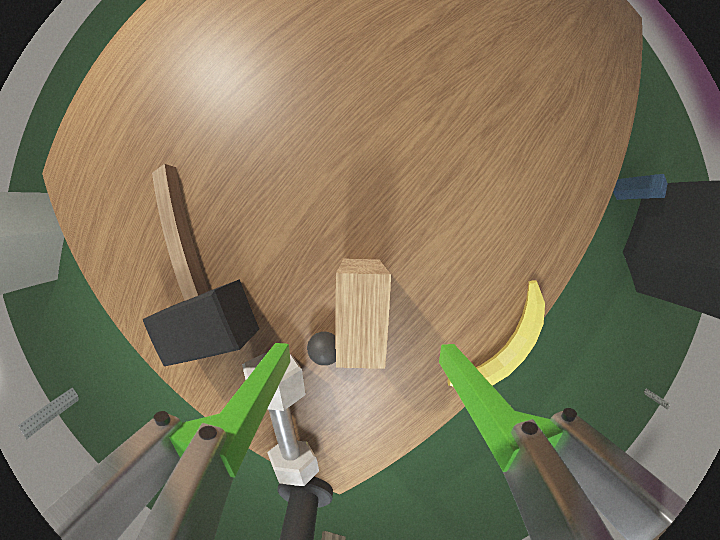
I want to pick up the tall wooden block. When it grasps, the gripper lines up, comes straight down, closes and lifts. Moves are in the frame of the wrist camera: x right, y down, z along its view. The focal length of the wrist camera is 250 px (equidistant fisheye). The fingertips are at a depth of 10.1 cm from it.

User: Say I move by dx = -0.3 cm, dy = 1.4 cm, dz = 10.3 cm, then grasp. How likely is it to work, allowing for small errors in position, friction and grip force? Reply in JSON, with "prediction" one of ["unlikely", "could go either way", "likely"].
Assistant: {"prediction": "likely"}

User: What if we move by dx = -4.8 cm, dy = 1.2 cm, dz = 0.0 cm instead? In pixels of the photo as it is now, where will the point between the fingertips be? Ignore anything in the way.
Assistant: (260, 375)

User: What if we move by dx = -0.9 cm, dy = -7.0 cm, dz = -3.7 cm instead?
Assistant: (337, 146)
